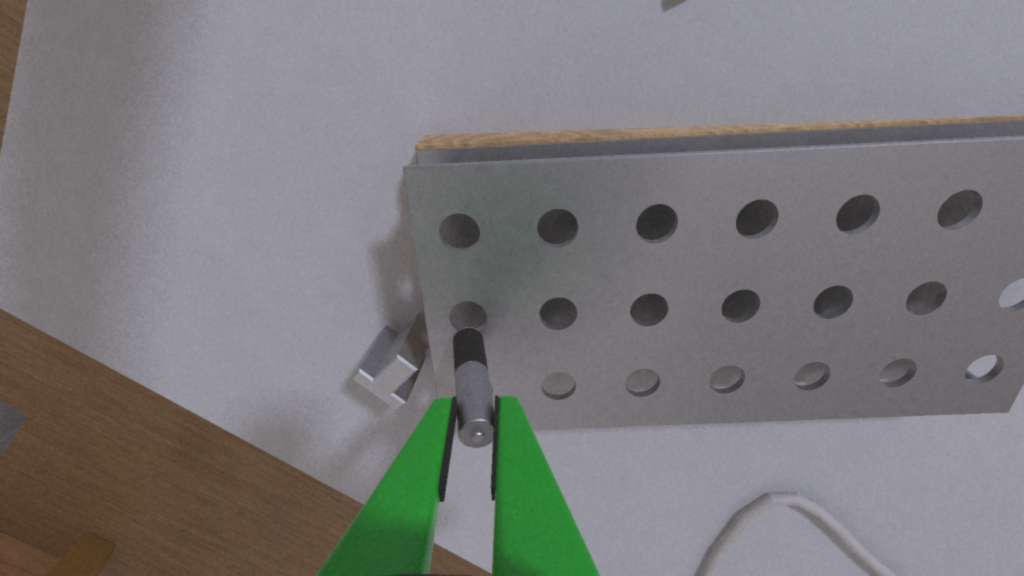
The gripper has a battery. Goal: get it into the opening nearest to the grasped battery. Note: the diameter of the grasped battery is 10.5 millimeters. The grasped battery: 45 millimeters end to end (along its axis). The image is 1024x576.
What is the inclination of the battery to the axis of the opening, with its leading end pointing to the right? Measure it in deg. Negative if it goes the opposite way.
-8
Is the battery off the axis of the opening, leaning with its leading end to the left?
Yes
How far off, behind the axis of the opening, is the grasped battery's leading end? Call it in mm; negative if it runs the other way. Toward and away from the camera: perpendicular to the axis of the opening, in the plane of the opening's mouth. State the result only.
+6.9
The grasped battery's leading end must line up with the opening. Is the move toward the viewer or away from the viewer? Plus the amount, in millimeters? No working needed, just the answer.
6.9 mm toward
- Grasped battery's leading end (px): (467, 339)
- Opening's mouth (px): (468, 317)
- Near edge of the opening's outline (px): (470, 301)
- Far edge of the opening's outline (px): (465, 333)
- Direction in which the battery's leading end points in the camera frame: [-0.14, -0.49, 0.86]
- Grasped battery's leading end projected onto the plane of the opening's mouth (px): (468, 335)
